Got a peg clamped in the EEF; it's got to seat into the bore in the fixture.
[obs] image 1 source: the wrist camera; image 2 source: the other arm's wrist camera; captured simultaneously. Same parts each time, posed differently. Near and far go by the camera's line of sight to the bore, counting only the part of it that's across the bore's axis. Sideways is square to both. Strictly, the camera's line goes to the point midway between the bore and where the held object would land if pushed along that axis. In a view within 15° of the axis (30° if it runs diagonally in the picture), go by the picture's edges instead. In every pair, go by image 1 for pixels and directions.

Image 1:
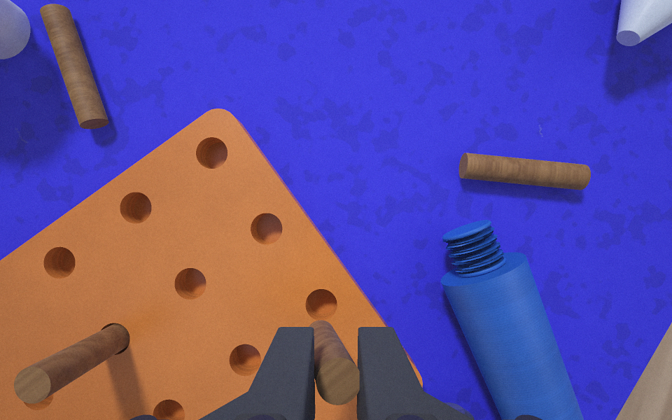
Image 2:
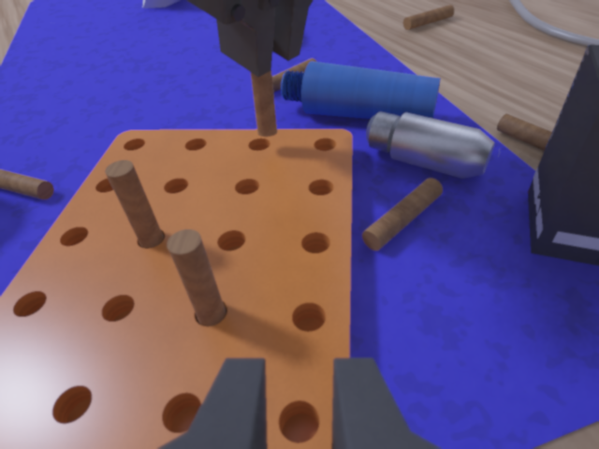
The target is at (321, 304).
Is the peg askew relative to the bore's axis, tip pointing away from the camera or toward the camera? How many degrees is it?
away, 7°
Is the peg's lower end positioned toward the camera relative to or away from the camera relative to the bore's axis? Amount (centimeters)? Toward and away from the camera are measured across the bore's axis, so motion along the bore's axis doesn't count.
away, 0.67 cm
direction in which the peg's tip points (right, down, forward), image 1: [-0.13, 0.12, 0.98]

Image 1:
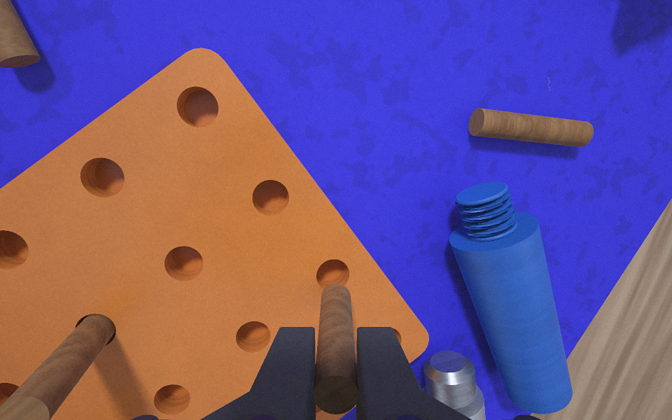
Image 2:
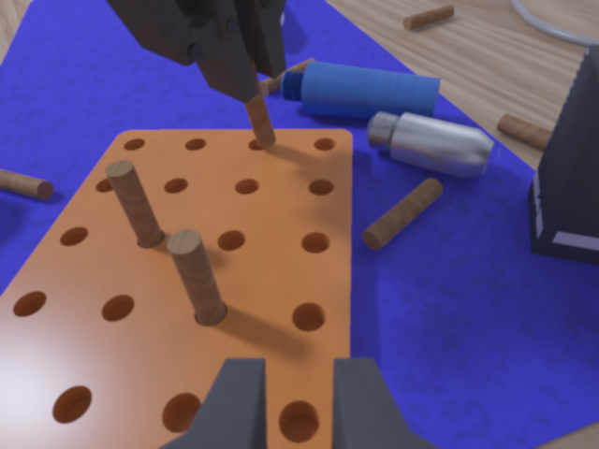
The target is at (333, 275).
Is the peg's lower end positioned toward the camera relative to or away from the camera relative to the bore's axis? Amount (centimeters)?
away, 0.49 cm
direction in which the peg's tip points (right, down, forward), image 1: [0.00, -0.23, 0.97]

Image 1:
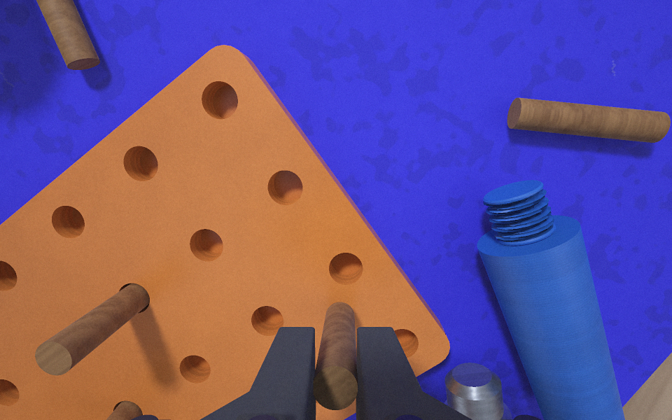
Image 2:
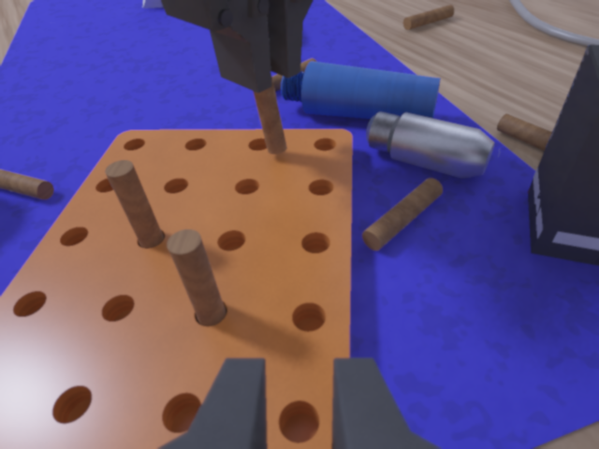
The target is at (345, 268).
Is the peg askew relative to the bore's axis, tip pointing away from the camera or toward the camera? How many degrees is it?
away, 9°
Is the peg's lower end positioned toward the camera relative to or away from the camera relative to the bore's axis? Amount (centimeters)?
away, 1.36 cm
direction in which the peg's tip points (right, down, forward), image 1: [0.03, -0.05, 1.00]

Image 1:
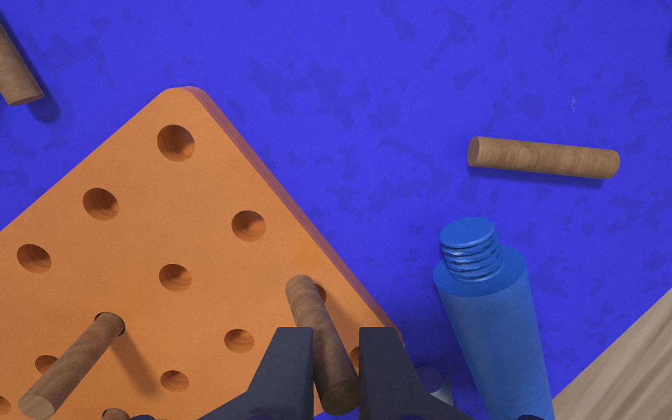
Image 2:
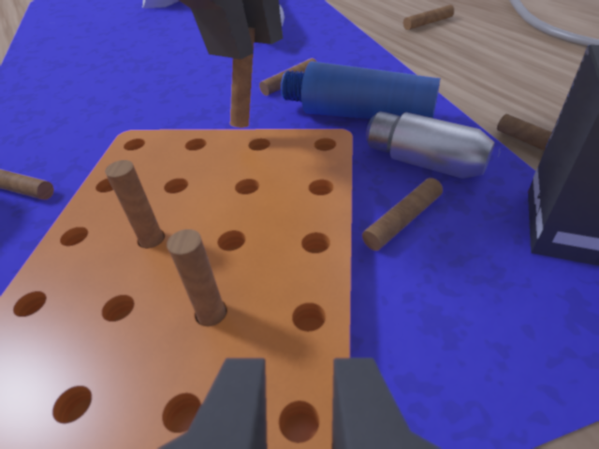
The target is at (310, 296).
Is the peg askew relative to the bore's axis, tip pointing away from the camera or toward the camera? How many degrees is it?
away, 3°
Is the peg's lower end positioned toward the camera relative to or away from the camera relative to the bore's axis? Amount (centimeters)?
toward, 0.82 cm
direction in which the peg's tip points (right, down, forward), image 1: [-0.29, -0.33, 0.90]

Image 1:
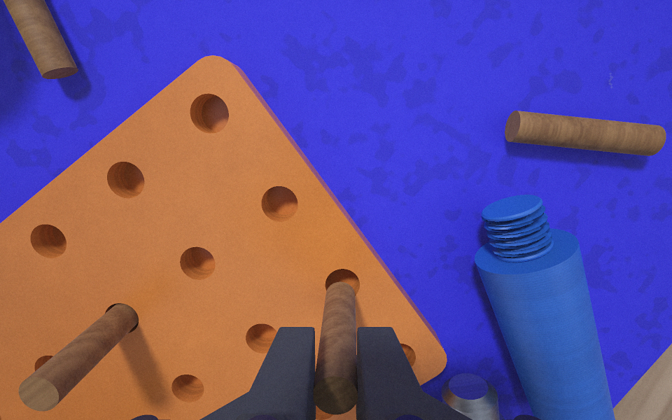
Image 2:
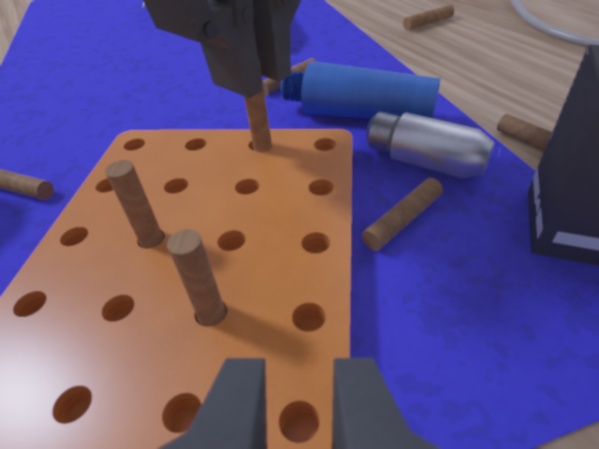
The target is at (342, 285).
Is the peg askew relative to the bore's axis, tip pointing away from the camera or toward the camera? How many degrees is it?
toward, 1°
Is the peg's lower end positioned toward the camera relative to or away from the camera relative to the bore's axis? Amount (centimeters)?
away, 0.31 cm
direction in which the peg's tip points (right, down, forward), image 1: [0.04, -0.25, 0.97]

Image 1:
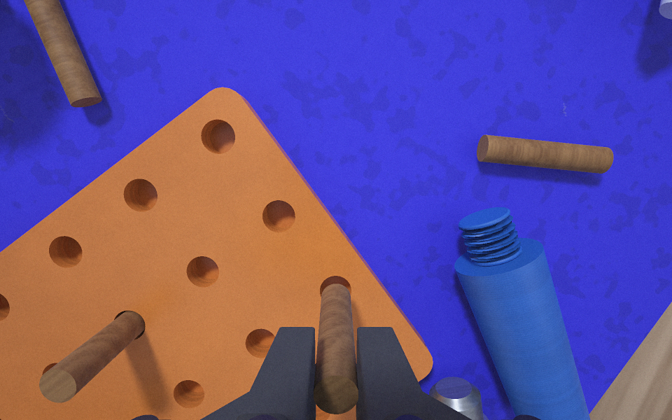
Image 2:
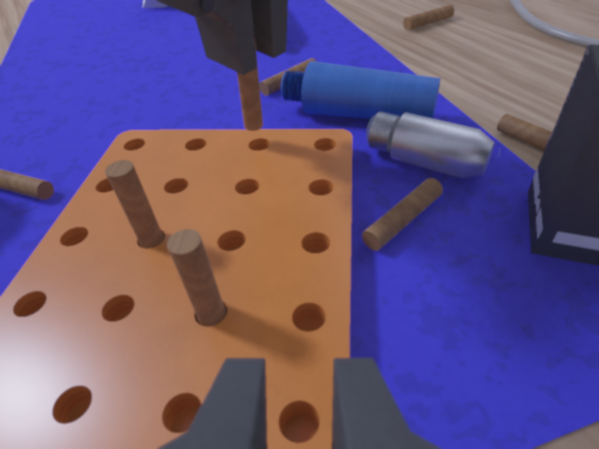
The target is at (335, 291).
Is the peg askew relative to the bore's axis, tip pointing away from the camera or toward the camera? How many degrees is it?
toward, 5°
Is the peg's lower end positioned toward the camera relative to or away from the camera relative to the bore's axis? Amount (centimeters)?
toward, 0.17 cm
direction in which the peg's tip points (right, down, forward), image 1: [0.00, -0.23, 0.97]
